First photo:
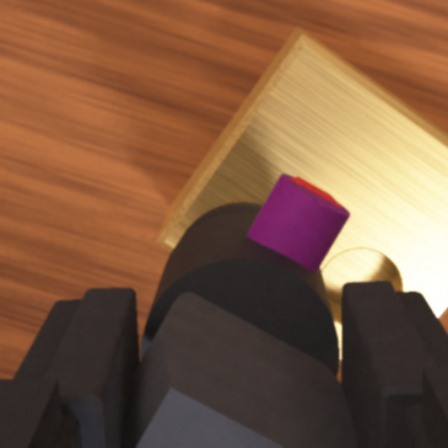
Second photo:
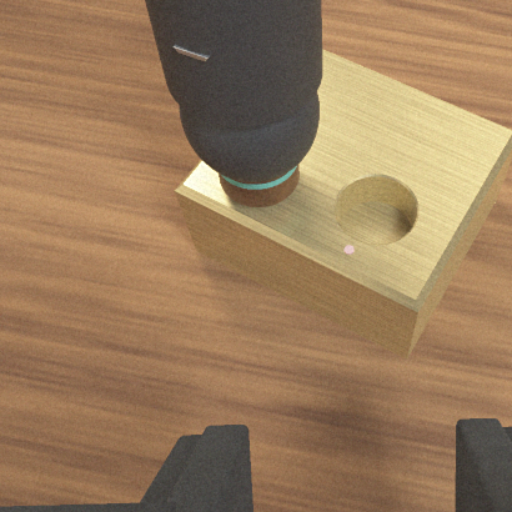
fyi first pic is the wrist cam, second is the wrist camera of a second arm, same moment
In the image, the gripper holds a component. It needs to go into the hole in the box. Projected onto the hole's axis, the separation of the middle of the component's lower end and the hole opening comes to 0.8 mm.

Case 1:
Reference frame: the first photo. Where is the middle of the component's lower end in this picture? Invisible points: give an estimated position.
[244, 245]
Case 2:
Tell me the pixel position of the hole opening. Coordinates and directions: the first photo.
[360, 288]
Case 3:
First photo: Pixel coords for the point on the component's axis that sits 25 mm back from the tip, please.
[242, 285]
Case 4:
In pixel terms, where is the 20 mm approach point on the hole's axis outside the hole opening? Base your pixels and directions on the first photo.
[373, 332]
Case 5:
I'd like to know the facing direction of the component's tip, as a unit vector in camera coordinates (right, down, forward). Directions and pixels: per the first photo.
[0.01, -0.16, 0.99]
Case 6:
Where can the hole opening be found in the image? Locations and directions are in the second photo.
[376, 208]
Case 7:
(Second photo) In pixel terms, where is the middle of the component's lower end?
[259, 177]
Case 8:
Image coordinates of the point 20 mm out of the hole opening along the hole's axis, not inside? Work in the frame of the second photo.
[382, 145]
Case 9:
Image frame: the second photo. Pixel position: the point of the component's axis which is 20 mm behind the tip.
[250, 105]
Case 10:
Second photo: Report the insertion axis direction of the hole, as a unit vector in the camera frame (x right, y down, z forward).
[-0.02, 0.44, 0.90]
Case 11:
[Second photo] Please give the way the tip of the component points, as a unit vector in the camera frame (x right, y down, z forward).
[-0.03, 0.50, 0.87]
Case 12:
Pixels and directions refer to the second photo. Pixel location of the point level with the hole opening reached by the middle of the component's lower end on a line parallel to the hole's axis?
[260, 180]
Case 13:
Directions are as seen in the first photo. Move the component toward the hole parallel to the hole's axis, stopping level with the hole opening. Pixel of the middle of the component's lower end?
[244, 244]
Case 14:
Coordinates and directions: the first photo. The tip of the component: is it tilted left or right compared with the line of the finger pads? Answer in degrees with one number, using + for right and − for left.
1
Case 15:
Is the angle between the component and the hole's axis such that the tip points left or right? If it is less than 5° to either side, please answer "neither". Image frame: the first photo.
neither
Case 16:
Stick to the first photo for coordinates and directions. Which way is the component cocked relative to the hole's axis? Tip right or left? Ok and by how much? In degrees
1° left
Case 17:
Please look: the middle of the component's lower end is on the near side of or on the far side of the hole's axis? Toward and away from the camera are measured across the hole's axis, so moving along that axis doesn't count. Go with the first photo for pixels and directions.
Near side
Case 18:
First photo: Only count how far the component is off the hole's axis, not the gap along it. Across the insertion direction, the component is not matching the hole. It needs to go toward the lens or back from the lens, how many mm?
Back from the lens, 12 mm.
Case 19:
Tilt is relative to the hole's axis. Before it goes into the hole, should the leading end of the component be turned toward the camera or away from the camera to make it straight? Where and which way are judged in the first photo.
toward
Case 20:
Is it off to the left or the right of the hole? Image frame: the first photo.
left
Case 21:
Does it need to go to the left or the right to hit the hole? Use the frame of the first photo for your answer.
right
